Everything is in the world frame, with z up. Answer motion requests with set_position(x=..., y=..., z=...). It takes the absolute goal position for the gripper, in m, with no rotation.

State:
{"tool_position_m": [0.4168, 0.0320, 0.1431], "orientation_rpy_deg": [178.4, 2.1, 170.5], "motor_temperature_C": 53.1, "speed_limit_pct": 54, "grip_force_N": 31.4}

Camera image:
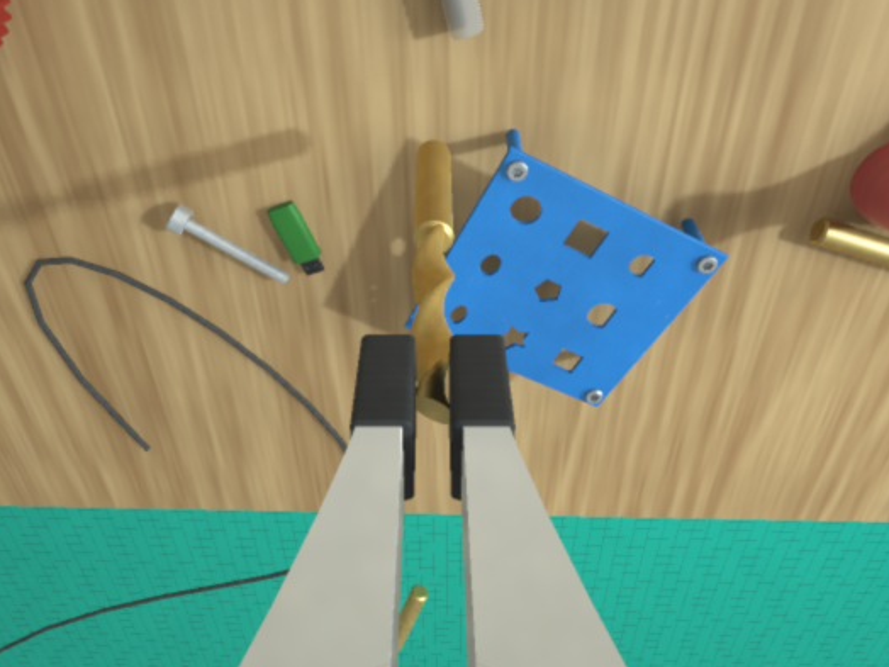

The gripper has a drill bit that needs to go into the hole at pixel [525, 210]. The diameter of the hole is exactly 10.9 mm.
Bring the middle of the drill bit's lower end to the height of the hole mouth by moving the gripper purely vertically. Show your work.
Now at [0.4168, 0.0320, 0.1431]
Move by [0.0000, 0.0000, -0.0099]
x: 0.4168 + 0.0000 = 0.4168
y: 0.0320 + 0.0000 = 0.0320
z: 0.1431 - 0.0099 = 0.1332
Answer: set_position(x=0.4168, y=0.0320, z=0.1332)
